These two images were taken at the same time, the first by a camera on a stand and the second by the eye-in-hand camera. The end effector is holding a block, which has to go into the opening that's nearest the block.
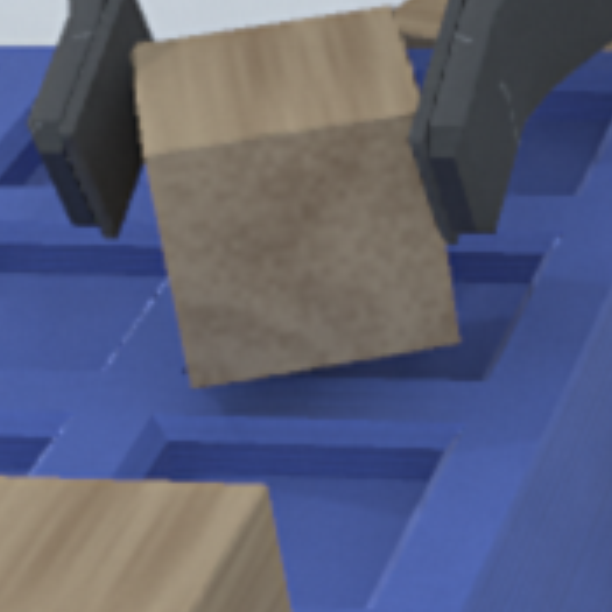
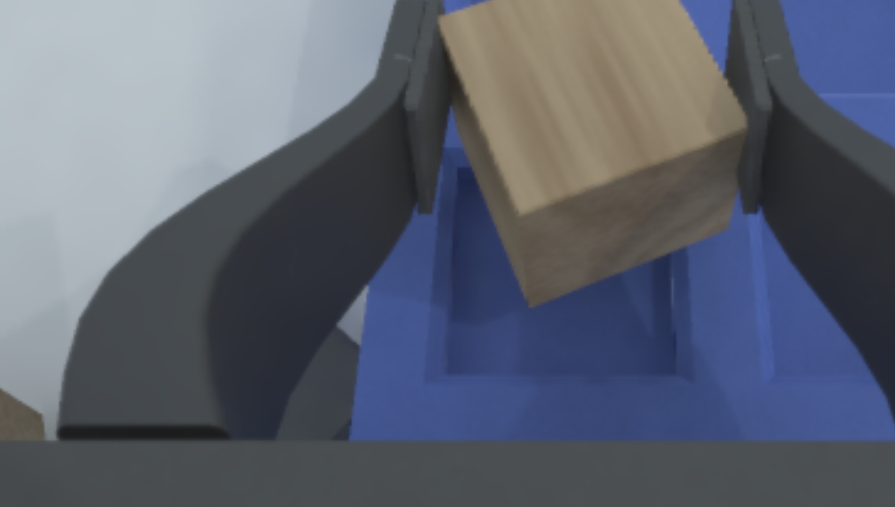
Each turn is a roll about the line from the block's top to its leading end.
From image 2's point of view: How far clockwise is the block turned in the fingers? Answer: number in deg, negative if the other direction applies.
-23

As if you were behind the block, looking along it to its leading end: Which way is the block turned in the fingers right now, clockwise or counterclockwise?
counterclockwise

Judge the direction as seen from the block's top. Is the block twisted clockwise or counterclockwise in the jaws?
counterclockwise

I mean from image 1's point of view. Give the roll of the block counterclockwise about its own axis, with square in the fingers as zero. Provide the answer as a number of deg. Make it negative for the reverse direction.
23

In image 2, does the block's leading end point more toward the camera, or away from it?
away
